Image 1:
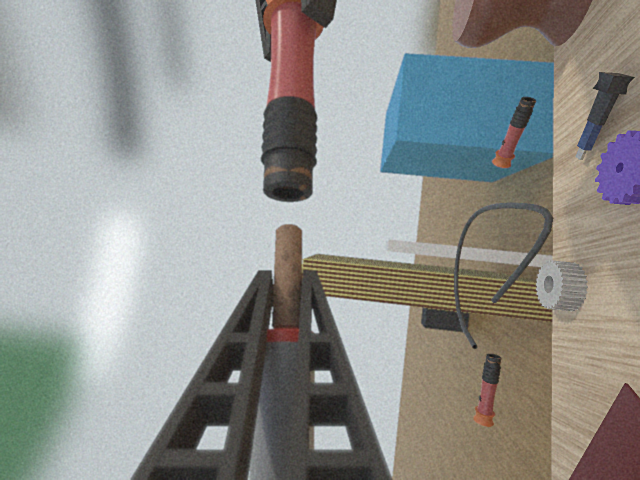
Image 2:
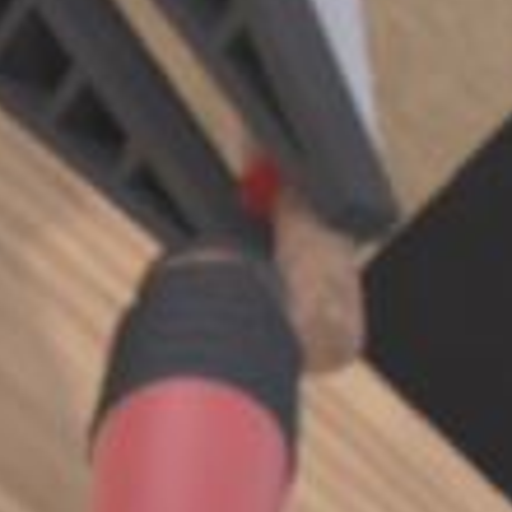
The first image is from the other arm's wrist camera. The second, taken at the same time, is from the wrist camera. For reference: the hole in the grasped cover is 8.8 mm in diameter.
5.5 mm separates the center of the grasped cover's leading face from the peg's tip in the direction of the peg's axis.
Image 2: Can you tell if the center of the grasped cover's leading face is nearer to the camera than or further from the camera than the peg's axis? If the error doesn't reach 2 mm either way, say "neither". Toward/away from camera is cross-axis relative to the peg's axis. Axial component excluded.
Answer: nearer
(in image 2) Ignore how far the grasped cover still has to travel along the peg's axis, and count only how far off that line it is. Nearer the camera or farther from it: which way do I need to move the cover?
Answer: Farther from it.
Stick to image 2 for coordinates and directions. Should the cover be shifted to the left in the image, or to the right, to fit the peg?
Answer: It should be shifted to the right.
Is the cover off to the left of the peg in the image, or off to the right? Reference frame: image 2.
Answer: It's off to the left.
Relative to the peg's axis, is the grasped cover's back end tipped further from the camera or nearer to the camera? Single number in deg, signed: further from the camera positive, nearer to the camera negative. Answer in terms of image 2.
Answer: -1
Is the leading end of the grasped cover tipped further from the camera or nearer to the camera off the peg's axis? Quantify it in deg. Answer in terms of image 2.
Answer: 1° further
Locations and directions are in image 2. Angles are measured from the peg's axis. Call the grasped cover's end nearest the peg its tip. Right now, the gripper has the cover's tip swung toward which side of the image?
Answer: Right
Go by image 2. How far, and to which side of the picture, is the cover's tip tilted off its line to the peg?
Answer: 2° to the right
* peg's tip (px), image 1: (289, 227)
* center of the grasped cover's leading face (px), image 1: (287, 193)
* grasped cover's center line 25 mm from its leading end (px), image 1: (290, 115)
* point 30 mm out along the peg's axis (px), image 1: (291, 142)
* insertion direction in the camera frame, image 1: [0.00, 0.95, -0.33]
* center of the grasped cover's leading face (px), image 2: (213, 307)
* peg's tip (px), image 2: (321, 343)
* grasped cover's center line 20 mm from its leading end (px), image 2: (196, 424)
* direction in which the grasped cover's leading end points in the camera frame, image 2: [0.03, -0.58, 0.82]
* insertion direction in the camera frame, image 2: [-0.01, -0.59, 0.81]
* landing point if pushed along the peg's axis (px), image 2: (214, 278)
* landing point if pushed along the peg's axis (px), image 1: (287, 211)
